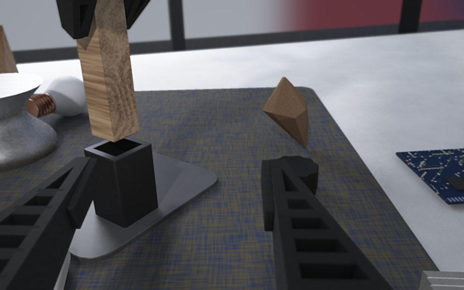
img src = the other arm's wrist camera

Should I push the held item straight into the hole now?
Yes. It's lined up and straight, so guide it straight in.
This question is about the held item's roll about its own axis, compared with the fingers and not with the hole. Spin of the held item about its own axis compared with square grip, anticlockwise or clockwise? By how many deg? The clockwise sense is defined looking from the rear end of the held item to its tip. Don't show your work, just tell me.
0.0°
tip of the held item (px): (116, 134)
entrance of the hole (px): (117, 146)
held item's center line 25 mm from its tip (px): (108, 83)
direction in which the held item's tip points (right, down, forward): [0.02, 0.91, 0.41]
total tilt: 0.0°
